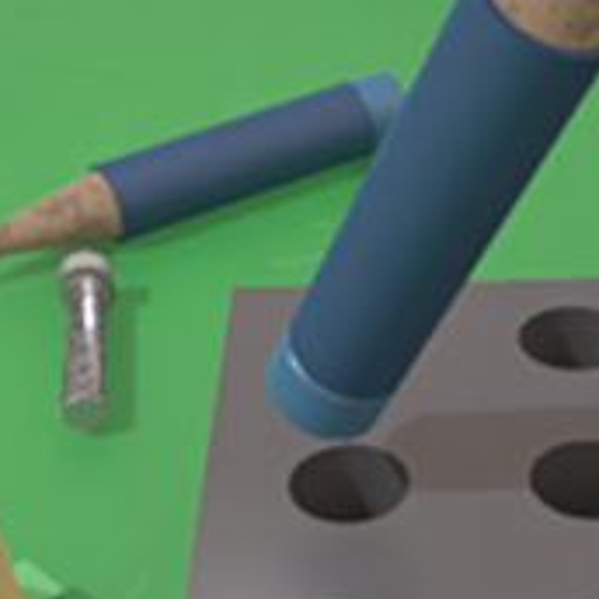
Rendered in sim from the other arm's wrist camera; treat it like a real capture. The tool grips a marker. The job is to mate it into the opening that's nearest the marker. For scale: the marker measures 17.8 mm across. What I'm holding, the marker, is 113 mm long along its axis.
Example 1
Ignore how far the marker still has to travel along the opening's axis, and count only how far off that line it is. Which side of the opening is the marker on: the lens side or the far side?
the far side

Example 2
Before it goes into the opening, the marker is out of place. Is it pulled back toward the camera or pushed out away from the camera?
Pushed out

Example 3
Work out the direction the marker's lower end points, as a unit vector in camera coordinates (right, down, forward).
[-0.32, 0.48, 0.82]

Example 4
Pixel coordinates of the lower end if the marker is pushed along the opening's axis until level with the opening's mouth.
[328, 474]

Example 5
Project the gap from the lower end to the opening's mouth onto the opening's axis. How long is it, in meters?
0.016 m

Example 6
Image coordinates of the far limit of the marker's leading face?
[325, 350]

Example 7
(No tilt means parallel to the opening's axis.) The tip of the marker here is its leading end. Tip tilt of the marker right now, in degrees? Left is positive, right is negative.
+21°

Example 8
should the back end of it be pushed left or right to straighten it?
left

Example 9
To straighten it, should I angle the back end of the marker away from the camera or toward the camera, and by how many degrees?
Away from the camera, 18 degrees

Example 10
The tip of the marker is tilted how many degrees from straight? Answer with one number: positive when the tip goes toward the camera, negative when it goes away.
-18°

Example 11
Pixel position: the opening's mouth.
[349, 483]

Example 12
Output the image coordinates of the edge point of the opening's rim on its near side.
[352, 523]

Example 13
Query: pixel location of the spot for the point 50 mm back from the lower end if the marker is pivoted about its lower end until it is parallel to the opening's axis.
[299, 69]

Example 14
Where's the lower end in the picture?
[322, 393]
